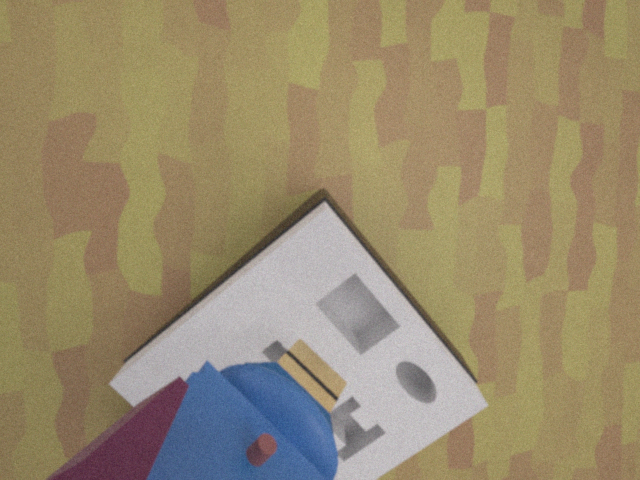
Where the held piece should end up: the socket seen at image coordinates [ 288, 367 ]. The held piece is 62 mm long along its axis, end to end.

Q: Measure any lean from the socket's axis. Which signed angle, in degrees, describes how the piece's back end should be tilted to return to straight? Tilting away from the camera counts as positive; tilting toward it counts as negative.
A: -2°
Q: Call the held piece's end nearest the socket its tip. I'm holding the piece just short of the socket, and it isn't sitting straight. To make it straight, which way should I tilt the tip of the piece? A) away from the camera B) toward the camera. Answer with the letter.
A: A
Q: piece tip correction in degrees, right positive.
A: -22
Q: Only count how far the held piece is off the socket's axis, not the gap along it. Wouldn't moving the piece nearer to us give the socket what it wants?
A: No
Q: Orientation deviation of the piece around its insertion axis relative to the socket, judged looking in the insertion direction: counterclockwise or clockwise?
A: counterclockwise
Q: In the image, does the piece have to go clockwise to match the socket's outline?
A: Yes.
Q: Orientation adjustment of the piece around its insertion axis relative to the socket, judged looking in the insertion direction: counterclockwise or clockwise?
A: clockwise
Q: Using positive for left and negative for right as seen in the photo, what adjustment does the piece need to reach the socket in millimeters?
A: +10 mm
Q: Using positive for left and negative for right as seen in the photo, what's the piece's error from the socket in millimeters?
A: -10 mm
